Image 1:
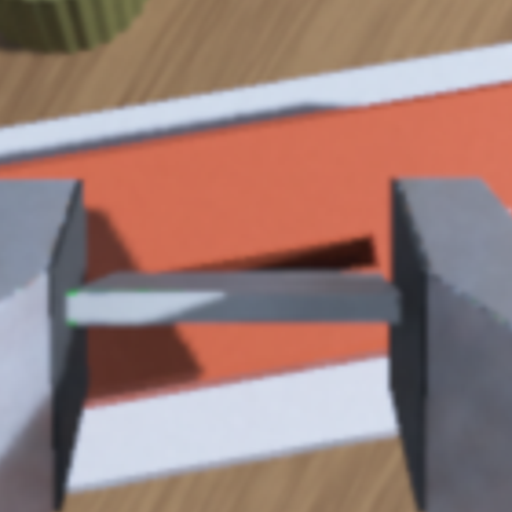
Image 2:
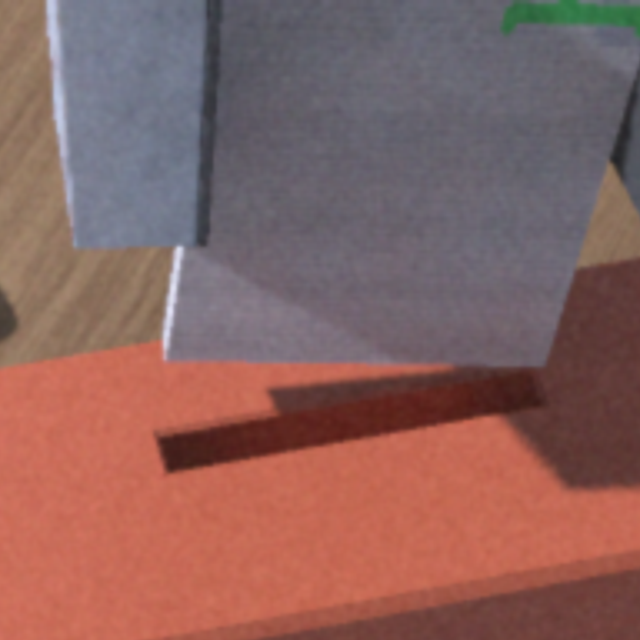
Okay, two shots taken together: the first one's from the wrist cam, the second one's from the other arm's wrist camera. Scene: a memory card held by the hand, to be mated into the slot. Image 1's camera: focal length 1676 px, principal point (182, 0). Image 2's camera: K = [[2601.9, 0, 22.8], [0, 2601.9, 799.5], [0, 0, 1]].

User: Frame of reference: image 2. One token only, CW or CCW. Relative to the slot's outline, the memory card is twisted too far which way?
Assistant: CW
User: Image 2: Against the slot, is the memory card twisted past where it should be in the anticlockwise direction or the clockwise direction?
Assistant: clockwise
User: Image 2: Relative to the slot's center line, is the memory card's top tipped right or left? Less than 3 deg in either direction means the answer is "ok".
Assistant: ok
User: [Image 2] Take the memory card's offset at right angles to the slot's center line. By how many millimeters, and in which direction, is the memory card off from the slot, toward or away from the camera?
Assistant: 1.5 mm away from the camera
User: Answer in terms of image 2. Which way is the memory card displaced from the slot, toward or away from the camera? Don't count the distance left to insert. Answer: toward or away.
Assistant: away
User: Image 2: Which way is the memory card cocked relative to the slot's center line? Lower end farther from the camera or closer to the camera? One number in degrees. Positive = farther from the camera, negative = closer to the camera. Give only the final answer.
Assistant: -10.3
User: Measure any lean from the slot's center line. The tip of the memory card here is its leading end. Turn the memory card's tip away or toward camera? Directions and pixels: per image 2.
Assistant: away
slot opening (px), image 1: (243, 272)
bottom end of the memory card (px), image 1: (247, 284)
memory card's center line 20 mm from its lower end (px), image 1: (238, 298)
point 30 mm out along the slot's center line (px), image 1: (253, 223)
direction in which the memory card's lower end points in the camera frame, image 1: [0.07, 0.11, 0.99]
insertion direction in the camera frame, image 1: [0.01, 0.28, 0.96]
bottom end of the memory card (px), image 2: (353, 354)
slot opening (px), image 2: (352, 418)
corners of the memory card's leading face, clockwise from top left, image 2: (162, 339), (538, 345), (543, 368), (165, 363)
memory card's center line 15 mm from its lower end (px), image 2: (396, 168)
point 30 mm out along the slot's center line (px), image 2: (417, 101)
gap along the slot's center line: 0.46 cm
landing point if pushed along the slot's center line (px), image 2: (345, 396)
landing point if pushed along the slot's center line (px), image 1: (246, 290)
